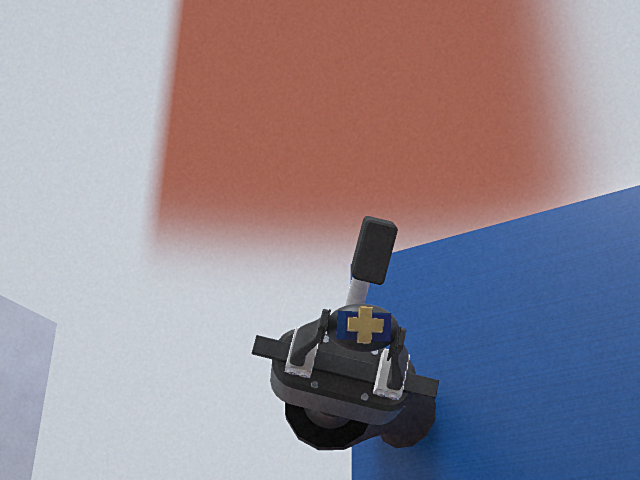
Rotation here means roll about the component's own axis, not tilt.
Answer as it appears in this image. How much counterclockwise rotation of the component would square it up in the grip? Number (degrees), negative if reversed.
-11
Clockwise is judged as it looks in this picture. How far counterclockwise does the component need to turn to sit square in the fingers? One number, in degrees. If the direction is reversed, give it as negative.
-11
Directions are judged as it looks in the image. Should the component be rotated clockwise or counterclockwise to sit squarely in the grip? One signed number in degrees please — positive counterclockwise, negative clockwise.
-11
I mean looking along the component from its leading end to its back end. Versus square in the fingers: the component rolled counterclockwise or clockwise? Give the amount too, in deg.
11° counterclockwise
